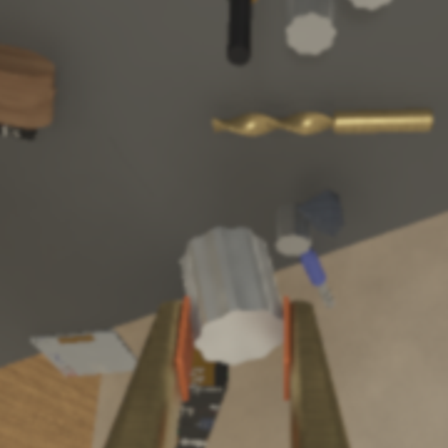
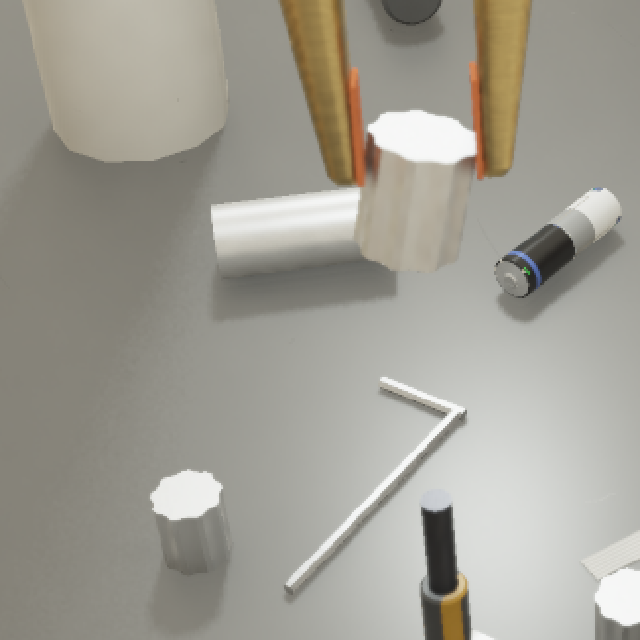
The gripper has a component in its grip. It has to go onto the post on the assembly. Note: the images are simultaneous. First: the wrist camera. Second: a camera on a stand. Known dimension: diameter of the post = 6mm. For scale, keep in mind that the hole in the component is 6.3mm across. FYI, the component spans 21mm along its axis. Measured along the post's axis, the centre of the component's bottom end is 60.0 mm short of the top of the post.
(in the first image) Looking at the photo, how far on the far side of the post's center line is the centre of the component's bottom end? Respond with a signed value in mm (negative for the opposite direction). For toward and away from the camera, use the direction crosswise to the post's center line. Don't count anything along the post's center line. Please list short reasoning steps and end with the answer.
The first image: leading end at [224, 255], post at [238, 56]
The second image: leading end at [407, 246], post at [436, 499]
Let g be the gap along the axis, d the offset away from the first image's camera, and s the offset to the right in the first image
s ≈ -1.2 mm
In the first image it looks 38.5 mm out along the axis: 0.65 g + 0.76 d = 38.5
In the second image it looks 42.8 mm out along the axis: 0.7 g - 0.7 d - 0.09 s = 42.8
Solving: g = 60.2 mm, d = -0.8 mm
Answer: -0.8
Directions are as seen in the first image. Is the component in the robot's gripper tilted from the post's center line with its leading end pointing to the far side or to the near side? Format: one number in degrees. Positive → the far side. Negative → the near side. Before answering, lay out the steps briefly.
If it were straight, the component would be seen about 55° from end-on
It's seen about 49° from end-on
Its tail end leans 55 - 49 = 6° to the near side, so its leading end points to the far side
Answer: 6
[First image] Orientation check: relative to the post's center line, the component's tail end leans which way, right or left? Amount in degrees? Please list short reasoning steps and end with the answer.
Leading end at [224, 255]
20 mm back along its center line: [240, 333]
If it were straight, that would be at [219, 340]
The difference has a component of 20.4 px right
At about 5.23 px/mm, that's 20.4 / 5.23 = 3.9 mm
Its tail end leans asin(3.9 / 20) = 11° that way, so its leading end points left
Answer: right, 11°
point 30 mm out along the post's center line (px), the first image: [234, 148]
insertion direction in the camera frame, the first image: [0.00, -0.87, 0.49]
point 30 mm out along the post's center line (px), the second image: [425, 382]
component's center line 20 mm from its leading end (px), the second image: [423, 141]
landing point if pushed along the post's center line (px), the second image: [430, 497]
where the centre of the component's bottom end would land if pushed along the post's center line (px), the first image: [234, 53]
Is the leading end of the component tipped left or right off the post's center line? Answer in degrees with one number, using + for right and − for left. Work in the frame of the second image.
-12
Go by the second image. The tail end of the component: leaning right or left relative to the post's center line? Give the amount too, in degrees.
right, 12°
